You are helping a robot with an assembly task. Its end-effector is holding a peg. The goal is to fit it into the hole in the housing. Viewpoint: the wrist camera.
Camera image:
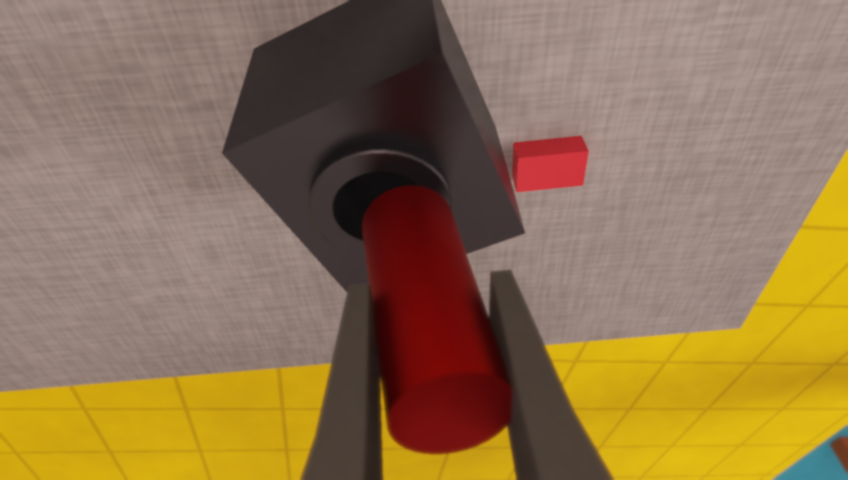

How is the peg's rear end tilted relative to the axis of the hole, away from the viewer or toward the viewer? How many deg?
8° toward
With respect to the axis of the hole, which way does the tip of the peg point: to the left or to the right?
left
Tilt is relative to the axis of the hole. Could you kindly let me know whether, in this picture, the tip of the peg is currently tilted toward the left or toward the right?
The tip is tilted toward the left.
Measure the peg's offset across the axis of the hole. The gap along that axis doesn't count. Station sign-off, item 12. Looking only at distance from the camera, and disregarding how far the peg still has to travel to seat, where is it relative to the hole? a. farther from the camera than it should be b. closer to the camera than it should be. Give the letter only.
b
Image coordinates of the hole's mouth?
x=380, y=209
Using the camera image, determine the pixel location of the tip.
x=407, y=224
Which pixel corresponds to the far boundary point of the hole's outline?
x=383, y=243
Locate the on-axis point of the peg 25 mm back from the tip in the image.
x=425, y=300
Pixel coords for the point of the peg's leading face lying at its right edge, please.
x=452, y=220
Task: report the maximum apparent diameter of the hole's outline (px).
96
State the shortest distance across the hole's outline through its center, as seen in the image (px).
71
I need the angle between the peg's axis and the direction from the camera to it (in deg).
37
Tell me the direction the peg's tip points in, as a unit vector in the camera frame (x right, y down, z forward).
[-0.16, -0.60, 0.78]
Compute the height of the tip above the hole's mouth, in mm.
7.0
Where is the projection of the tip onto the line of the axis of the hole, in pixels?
x=381, y=230
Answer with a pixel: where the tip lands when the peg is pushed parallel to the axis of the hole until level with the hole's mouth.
x=406, y=204
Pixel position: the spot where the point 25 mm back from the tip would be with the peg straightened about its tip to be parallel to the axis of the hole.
x=413, y=313
